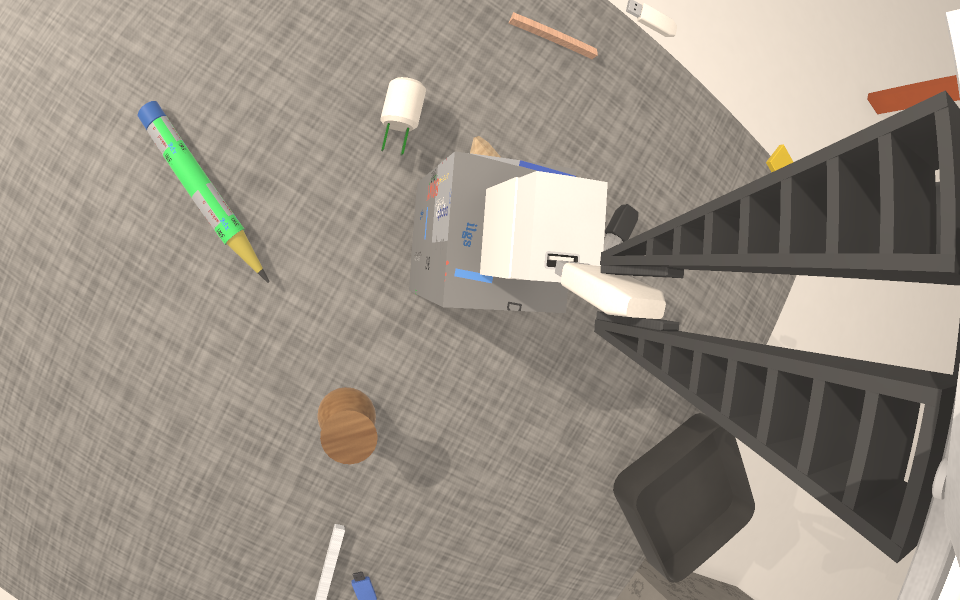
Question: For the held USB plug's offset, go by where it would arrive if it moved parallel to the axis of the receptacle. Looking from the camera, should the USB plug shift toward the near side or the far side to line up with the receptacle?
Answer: Far side
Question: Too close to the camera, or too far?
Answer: Too close.
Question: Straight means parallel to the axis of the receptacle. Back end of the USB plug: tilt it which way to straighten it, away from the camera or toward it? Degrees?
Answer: Away from the camera, 2°
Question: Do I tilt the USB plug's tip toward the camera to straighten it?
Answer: Yes.
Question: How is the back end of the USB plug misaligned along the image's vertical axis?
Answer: Tilted down
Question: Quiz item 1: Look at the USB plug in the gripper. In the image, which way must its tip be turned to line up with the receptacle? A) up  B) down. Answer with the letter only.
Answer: B
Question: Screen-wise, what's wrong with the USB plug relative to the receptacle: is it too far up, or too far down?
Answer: It's too far down on the screen.
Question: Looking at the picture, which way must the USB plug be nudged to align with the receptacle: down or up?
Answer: Up
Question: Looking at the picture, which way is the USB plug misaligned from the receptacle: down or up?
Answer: Down
